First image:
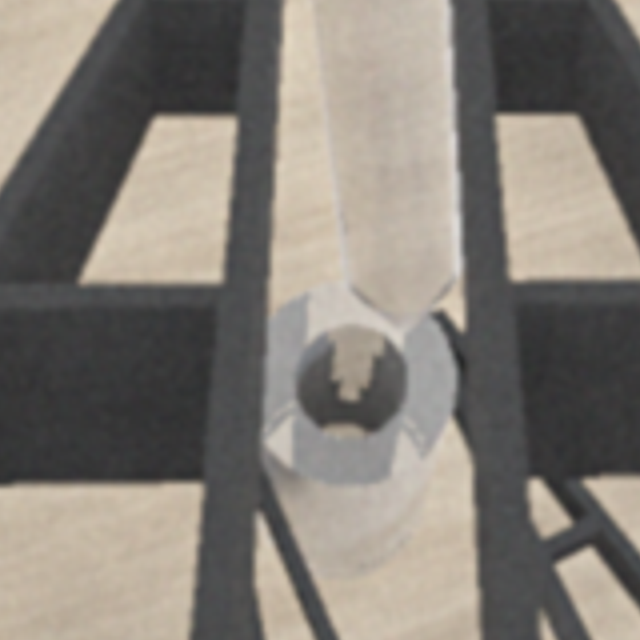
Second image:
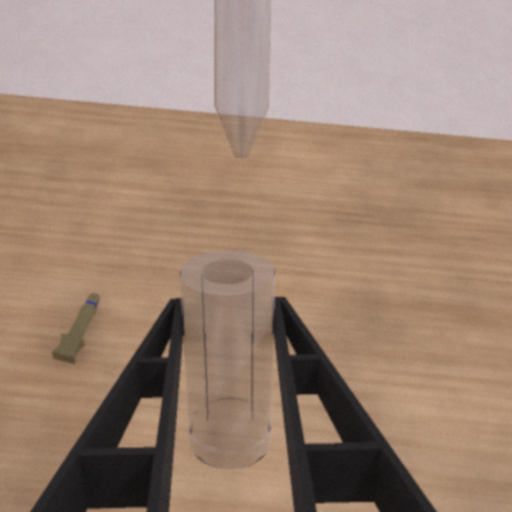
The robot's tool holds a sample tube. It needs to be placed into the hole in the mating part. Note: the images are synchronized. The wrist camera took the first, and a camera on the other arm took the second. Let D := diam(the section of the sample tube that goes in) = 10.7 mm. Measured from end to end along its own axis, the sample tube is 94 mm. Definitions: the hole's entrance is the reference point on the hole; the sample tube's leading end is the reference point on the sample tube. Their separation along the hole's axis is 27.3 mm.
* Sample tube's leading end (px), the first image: [406, 317]
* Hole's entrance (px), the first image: [351, 380]
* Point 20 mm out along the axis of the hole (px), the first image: [358, 324]
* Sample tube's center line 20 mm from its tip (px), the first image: [396, 193]
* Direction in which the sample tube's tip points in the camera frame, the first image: [0.02, 0.69, 0.72]
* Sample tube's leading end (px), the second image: [241, 156]
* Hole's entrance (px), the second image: [227, 271]
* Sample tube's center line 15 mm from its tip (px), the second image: [242, 77]
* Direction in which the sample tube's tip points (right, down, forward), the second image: [-0.01, 0.97, 0.26]
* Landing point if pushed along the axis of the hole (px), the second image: [241, 277]
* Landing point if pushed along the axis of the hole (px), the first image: [392, 395]
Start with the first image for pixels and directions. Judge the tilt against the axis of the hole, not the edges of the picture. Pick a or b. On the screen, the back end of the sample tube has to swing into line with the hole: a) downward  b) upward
a
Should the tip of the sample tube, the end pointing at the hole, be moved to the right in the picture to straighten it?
No
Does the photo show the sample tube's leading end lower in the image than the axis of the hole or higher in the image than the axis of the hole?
Lower
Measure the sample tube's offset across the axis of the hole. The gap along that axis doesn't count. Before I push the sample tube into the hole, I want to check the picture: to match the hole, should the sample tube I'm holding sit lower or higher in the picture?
higher
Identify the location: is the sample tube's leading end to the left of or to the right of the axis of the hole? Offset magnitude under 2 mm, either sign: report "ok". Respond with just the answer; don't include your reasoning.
Right
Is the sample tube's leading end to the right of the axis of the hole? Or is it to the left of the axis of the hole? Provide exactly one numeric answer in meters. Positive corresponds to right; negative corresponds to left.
0.004
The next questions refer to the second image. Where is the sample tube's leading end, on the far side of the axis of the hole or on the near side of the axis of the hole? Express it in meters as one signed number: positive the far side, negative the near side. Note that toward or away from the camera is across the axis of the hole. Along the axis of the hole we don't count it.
-0.003
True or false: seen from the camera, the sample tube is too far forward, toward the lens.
True
